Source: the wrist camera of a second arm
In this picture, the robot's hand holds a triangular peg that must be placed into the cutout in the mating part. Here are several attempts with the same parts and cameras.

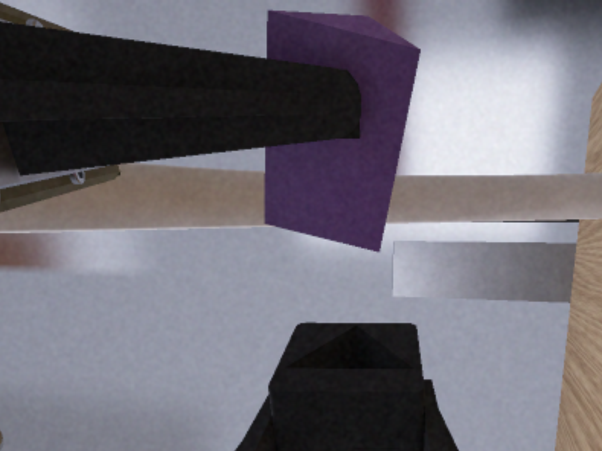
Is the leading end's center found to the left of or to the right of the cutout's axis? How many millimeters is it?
left, 4.0 mm
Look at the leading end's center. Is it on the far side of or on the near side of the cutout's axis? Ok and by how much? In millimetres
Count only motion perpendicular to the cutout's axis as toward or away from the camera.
far side, 0.7 mm
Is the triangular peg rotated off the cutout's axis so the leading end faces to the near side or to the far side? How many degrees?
far side, 16.7 degrees
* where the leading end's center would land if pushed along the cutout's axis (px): (336, 351)

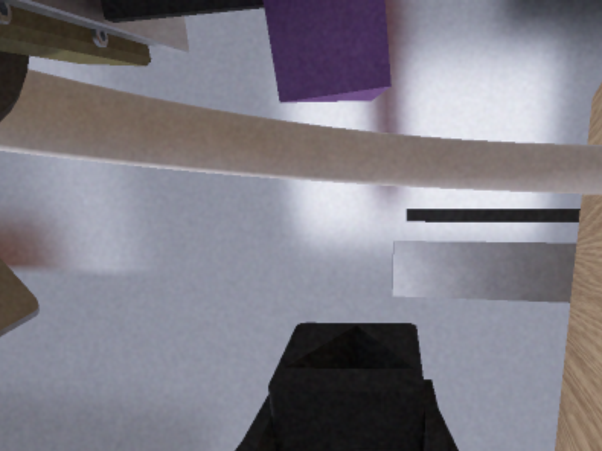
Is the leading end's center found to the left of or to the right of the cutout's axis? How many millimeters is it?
right, 1.0 mm
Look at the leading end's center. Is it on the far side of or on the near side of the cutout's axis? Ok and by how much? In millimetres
far side, 9.7 mm
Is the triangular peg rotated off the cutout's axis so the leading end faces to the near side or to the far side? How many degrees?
near side, 3.2 degrees
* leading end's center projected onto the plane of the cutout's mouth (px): (355, 337)

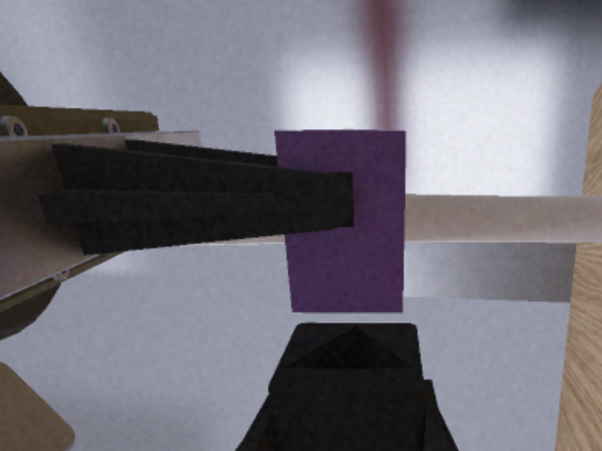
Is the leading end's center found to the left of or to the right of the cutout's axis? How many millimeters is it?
left, 0.1 mm
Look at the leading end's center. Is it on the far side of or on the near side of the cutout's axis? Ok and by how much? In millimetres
near side, 0.3 mm
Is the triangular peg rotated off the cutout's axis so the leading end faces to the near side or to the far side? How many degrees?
far side, 0.1 degrees
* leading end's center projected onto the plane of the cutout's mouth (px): (351, 352)

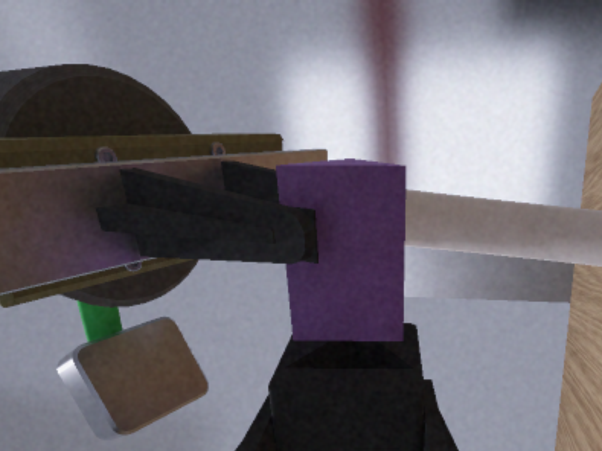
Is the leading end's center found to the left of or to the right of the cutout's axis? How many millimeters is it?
left, 0.1 mm
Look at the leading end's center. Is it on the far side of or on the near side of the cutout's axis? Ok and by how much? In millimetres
near side, 2.5 mm
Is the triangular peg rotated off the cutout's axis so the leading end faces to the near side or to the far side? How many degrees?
near side, 0.1 degrees
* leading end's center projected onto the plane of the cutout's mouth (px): (351, 356)

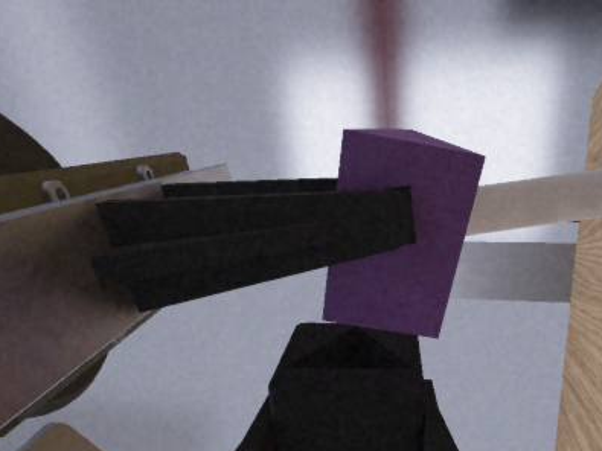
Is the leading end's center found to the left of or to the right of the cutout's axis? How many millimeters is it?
right, 7.5 mm
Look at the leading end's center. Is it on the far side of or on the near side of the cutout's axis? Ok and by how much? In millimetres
near side, 8.2 mm
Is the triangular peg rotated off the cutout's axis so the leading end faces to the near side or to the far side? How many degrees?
far side, 5.4 degrees
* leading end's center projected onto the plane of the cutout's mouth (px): (381, 365)

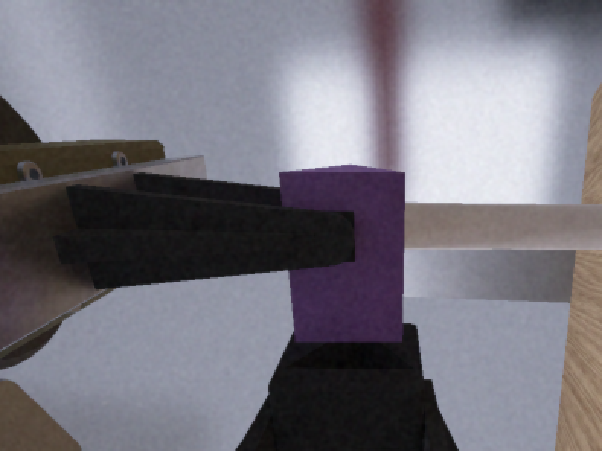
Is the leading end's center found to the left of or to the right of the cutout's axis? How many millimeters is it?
0.0 mm
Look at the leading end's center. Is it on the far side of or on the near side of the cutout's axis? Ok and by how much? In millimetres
0.0 mm
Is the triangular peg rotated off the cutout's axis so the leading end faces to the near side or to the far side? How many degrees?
0.0 degrees
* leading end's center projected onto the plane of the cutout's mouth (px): (351, 352)

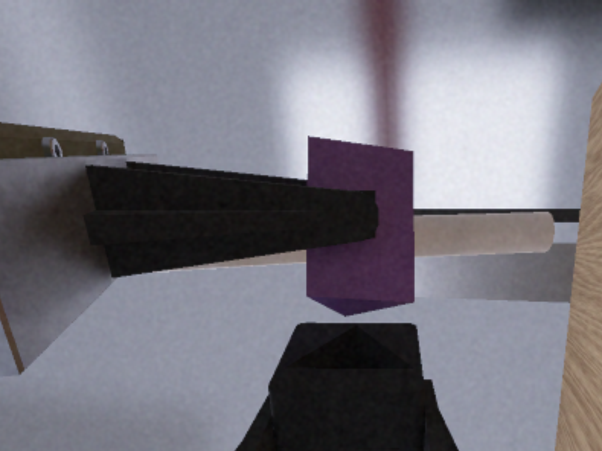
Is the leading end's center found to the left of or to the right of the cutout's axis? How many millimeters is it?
right, 1.3 mm
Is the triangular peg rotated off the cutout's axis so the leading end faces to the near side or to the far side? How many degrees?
near side, 32.0 degrees
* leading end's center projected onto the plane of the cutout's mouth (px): (357, 352)

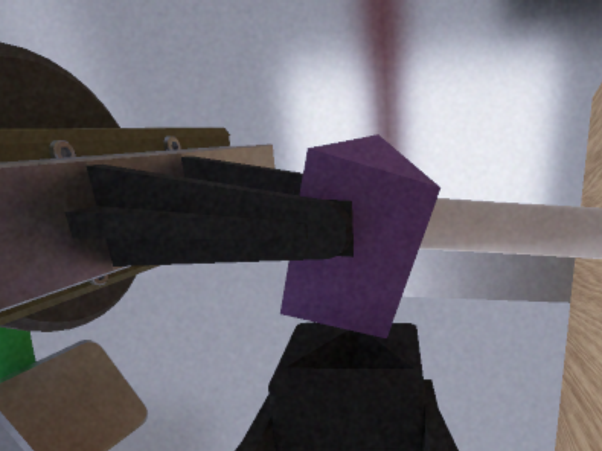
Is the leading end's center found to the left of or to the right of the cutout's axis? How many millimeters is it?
left, 3.3 mm
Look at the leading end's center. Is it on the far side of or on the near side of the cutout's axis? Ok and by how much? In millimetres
far side, 0.4 mm
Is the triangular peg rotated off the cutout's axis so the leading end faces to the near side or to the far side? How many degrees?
far side, 15.1 degrees
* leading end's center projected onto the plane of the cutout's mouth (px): (339, 352)
